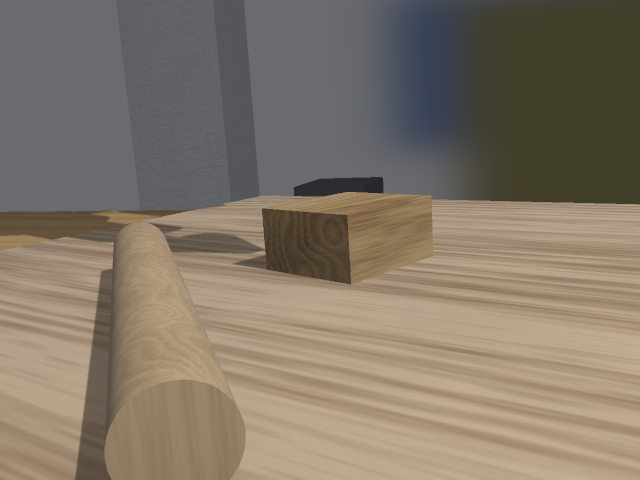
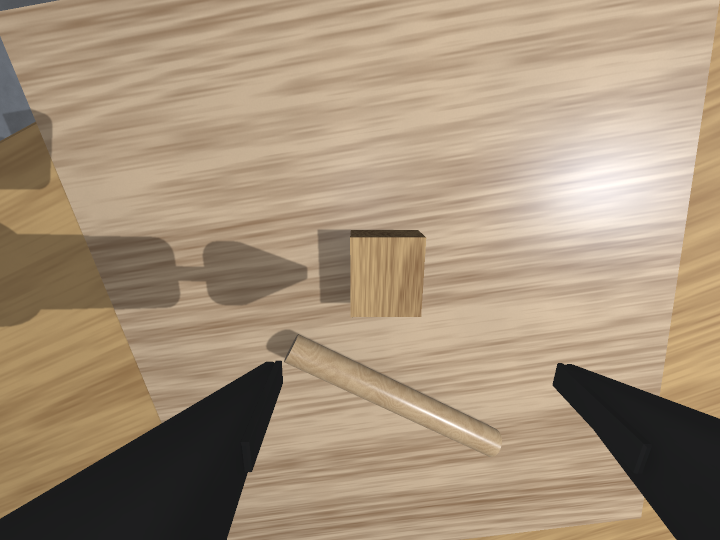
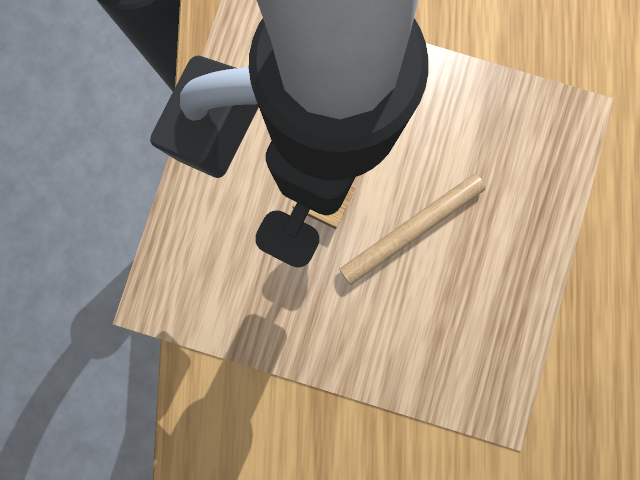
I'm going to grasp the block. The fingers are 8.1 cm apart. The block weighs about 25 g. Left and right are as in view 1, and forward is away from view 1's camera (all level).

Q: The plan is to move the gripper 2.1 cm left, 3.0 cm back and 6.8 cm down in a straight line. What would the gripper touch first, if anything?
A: Nothing
